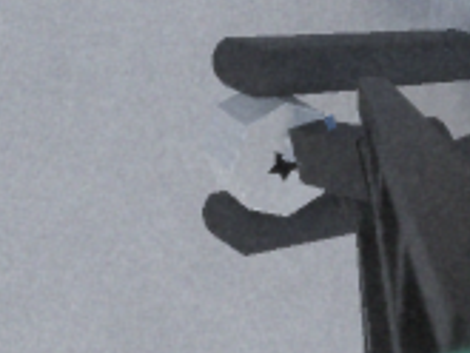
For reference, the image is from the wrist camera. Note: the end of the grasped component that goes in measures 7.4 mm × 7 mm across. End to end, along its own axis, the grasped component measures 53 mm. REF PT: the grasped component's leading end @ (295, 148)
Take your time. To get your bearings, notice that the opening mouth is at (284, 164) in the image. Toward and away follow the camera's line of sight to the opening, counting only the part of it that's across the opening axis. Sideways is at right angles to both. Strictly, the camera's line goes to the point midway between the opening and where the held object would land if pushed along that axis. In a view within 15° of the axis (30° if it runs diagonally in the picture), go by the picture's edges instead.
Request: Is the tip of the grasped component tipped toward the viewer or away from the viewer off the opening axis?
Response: Away
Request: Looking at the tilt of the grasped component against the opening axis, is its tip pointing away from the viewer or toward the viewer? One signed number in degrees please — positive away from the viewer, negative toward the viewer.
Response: 9
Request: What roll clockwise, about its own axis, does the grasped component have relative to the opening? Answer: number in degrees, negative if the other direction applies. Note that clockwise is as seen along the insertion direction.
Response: -8
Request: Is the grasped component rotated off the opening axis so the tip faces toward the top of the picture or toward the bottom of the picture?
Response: Down
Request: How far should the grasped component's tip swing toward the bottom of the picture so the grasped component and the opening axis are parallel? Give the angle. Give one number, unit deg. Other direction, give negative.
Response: -10
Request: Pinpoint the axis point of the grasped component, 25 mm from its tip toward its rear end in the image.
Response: (356, 160)
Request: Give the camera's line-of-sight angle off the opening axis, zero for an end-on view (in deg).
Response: 34°
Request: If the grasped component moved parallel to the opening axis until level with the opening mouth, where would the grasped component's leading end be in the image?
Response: (293, 146)
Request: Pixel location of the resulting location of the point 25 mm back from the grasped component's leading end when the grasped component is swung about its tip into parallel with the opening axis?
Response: (358, 190)
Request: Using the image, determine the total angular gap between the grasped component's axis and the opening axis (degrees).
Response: 13°
